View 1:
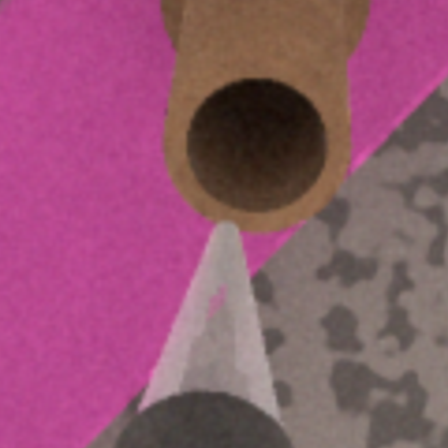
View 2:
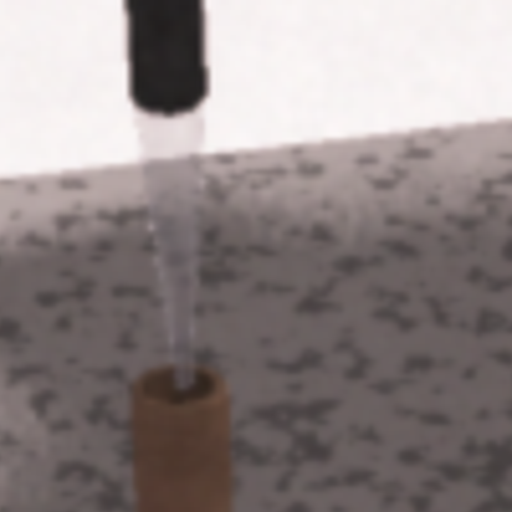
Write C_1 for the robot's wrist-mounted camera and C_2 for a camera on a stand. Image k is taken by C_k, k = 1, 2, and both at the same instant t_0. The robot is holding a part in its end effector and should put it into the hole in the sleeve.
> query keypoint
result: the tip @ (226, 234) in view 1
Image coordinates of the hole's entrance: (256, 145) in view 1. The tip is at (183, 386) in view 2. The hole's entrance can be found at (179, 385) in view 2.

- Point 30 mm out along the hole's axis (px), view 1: (246, 326)
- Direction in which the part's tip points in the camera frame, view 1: [0.07, -0.30, 0.95]
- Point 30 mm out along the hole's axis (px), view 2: (169, 150)
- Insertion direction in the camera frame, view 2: [0.04, 0.92, 0.38]
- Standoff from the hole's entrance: 3 mm
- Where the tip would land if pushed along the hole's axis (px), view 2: (184, 406)
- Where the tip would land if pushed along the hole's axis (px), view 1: (227, 219)

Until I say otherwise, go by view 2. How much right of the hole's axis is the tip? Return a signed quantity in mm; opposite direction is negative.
0

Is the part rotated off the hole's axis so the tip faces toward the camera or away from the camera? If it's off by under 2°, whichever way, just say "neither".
neither

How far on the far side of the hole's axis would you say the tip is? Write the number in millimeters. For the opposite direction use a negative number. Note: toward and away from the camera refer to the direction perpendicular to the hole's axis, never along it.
-5

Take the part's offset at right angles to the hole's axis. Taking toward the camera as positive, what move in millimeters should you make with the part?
-5 mm

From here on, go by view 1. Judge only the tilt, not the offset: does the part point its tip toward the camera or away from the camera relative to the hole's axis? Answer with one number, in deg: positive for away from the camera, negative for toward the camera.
1
